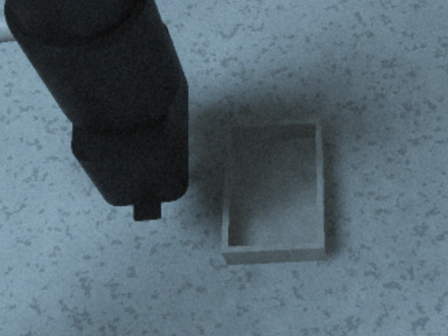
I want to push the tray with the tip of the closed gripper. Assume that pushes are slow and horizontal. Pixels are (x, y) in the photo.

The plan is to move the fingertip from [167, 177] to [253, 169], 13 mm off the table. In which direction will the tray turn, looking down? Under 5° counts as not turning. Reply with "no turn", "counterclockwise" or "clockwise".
clockwise
